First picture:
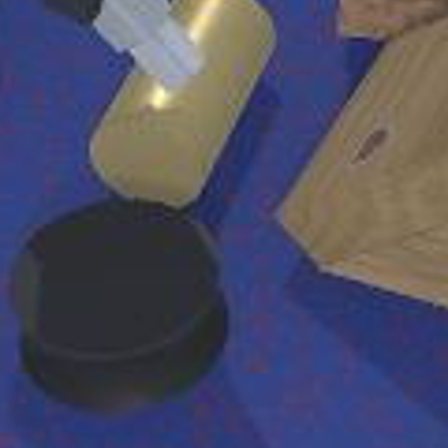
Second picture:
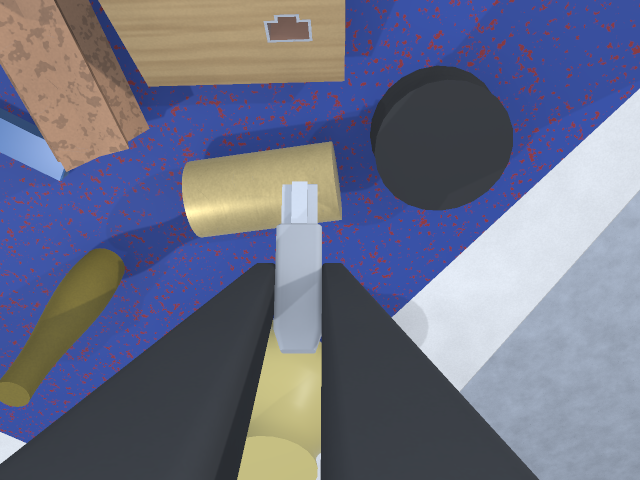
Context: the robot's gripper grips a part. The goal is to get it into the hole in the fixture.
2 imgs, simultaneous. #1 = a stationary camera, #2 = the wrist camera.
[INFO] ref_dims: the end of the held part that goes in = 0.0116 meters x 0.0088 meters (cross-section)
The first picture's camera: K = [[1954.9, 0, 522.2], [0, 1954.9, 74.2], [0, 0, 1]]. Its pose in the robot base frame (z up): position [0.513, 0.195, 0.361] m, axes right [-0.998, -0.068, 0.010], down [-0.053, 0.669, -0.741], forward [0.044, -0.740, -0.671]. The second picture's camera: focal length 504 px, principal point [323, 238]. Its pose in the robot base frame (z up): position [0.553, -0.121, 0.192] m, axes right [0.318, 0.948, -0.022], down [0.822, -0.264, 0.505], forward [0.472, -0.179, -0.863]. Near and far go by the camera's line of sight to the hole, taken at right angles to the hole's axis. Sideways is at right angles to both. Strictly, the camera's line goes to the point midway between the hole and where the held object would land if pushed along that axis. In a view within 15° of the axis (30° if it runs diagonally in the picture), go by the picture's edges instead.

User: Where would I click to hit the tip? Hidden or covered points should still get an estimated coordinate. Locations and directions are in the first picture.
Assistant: [186, 75]
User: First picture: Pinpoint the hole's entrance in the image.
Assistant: [370, 144]
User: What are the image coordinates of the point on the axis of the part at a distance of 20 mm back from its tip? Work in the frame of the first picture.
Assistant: [132, 15]
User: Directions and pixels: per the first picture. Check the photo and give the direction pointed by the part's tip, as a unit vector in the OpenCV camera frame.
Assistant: [0.59, 0.73, 0.35]
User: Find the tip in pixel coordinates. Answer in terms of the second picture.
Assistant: [300, 188]
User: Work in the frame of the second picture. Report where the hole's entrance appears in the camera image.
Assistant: [288, 31]
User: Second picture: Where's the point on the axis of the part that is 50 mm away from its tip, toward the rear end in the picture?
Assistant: [298, 338]
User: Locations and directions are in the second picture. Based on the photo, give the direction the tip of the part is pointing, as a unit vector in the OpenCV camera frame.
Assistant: [0.00, -0.94, 0.34]
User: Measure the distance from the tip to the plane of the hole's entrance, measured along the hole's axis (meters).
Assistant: 0.037 m
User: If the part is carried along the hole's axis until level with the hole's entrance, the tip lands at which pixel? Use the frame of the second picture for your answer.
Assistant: [301, 95]
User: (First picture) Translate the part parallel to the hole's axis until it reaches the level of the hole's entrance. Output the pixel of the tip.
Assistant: [282, 181]
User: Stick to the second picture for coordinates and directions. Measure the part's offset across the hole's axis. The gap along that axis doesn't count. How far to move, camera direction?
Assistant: 31 mm toward the camera.
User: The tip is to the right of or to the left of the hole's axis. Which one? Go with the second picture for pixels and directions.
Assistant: Right
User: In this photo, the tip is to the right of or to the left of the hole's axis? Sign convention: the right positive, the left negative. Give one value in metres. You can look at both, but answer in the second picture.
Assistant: 0.005
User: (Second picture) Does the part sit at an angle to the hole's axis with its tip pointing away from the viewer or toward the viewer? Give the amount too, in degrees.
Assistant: 0°
